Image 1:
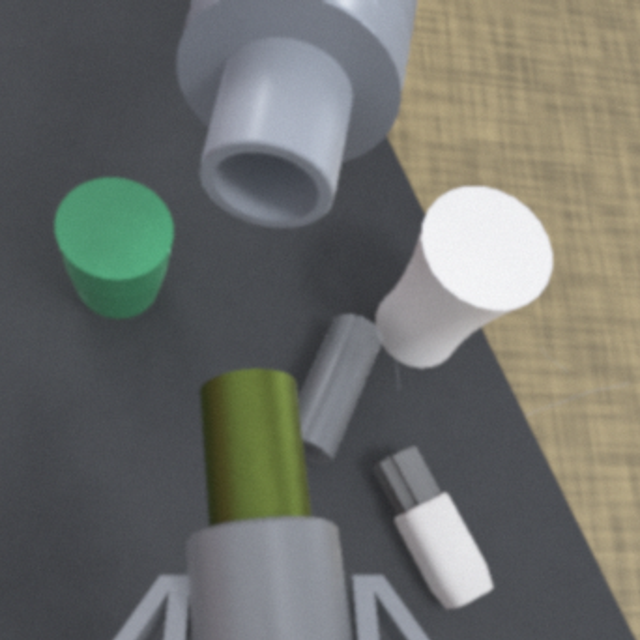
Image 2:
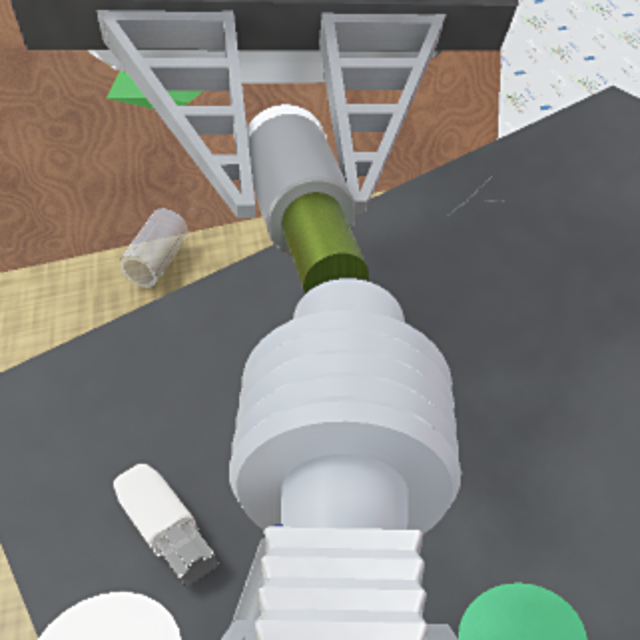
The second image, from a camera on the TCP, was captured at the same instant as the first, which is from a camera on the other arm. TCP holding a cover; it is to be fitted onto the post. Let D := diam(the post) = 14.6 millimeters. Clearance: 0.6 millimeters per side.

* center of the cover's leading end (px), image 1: [265, 188]
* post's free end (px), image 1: [248, 388]
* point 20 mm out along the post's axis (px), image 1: [237, 272]
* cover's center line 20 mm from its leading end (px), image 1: [290, 78]
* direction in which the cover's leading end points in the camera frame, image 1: [-0.19, 0.94, -0.28]
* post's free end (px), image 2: [336, 281]
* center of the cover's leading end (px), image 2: [348, 323]
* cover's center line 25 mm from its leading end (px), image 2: [346, 426]
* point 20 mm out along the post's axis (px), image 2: [362, 345]
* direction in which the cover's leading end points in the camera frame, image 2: [0.00, -0.77, 0.64]
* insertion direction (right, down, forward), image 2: [-0.27, -0.78, 0.57]
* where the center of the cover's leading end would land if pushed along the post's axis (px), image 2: [314, 235]
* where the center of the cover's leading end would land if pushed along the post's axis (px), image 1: [284, 351]

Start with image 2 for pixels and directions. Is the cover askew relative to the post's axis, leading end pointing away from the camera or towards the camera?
away

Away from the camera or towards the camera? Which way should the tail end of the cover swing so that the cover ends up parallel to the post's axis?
away

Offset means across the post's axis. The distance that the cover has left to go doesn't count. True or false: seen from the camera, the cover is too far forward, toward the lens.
True

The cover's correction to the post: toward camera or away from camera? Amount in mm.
Away from camera, 13.2 mm.

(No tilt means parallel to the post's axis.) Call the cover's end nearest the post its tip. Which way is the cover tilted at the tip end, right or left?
Right

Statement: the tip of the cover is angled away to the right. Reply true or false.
true
